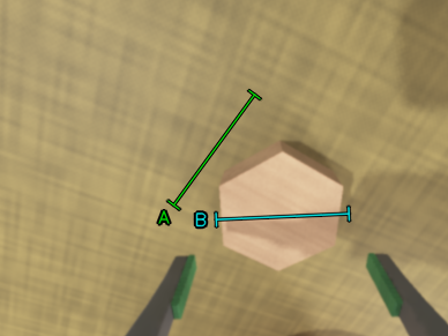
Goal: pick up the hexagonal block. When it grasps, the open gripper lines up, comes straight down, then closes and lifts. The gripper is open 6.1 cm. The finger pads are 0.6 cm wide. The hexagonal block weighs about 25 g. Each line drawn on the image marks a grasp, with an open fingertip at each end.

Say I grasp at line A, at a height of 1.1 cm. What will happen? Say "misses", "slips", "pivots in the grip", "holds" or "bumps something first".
misses
